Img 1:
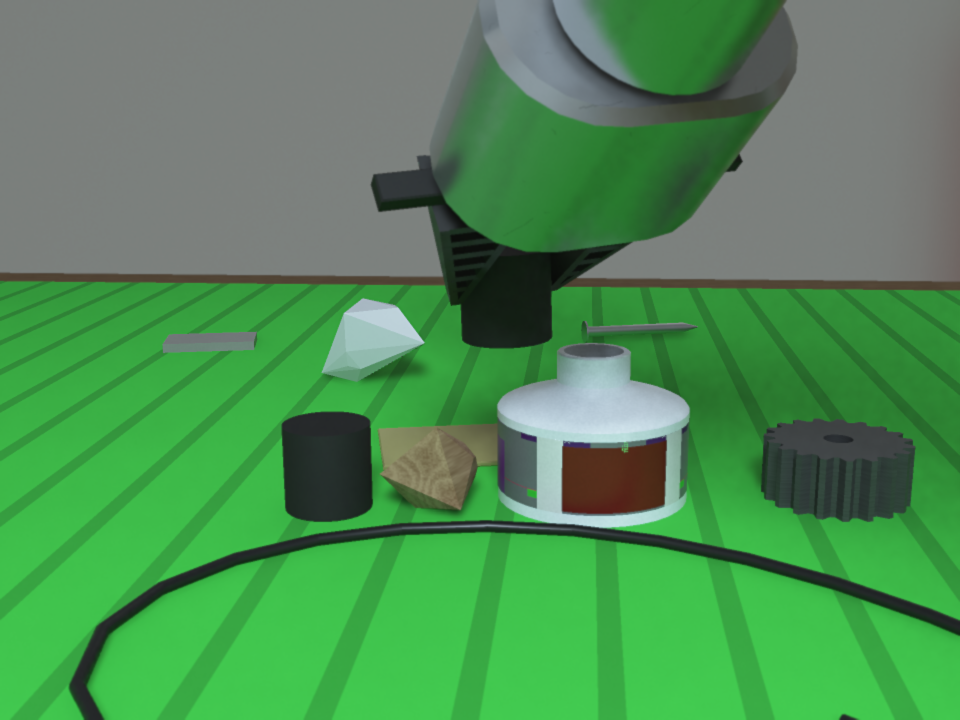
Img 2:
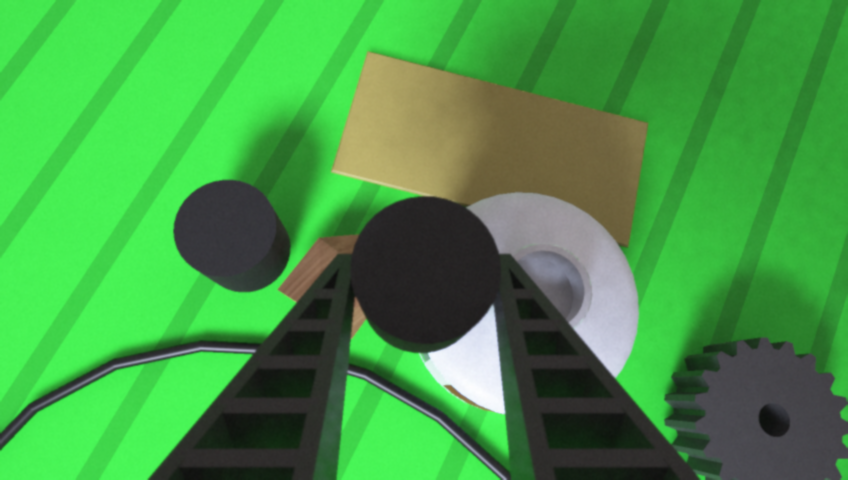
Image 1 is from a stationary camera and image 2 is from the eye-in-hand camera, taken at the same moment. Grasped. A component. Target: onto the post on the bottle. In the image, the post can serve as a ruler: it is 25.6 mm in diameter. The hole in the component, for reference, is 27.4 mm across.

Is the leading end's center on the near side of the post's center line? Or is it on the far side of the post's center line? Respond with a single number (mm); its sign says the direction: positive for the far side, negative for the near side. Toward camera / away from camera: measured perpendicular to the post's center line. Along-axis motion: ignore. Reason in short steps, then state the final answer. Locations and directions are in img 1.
Img 1: leading end at (507,338), post at (593,350)
Img 2: leading end at (421,291), post at (545,289)
Let g be the gap along the axis, d the offset away from img 1's camera, and s the offset to the right in img 1
s ≈ -29.6 mm
In img 1 it looks 3.7 mm out along the axis: 0.97 g + 0.22 d + 0.01 s = 3.7
In img 2 it looks -26.1 mm out along the axis: 0.31 g + 0.79 d + 0.53 s = -26.1
Solving: g = 7.8 mm, d = -16.2 mm
Answer: -16.2
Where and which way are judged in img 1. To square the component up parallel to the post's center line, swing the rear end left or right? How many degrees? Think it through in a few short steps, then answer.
Leading end at (507,338)
30 mm back along its center line: (504,249)
If it were straight, that would be at (507,249)
The difference has a component of 2.6 px left
At about 3.04 px/mm, that's 2.6 / 3.04 = 0.9 mm
Its rear end leans asin(0.9 / 30) = 2° that way, so its leading end points right
Answer: 2 degrees right
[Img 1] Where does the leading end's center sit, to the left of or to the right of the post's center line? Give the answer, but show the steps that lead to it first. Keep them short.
Leading end at (507,338), post at (593,350)
Gap along the axis ≈ 7.7 mm
Pushed straight on, it lands at (507,360)
Its miss has a component of 86.6 px left
Scale that way ≈ 2.92 px/mm
Offset = 86.6 / 2.92 = 29.7 mm
Answer: Left
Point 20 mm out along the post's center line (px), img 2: (568,275)
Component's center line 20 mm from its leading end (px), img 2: (424,277)
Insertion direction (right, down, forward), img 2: [-0.07, 0.24, 0.97]
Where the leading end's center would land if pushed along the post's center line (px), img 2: (419,296)
